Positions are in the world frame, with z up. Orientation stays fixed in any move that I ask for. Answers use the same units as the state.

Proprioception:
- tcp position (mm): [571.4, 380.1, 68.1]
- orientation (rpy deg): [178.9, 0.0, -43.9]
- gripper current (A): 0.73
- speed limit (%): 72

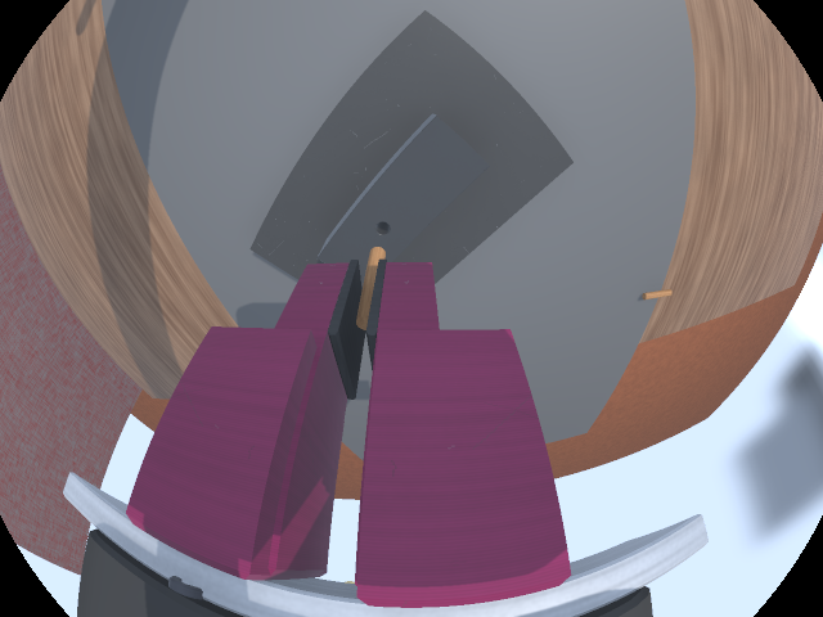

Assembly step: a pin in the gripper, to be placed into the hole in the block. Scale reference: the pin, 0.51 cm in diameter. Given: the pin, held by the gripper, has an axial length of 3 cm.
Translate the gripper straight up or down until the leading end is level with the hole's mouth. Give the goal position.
[571.4, 380.1, 44.3]
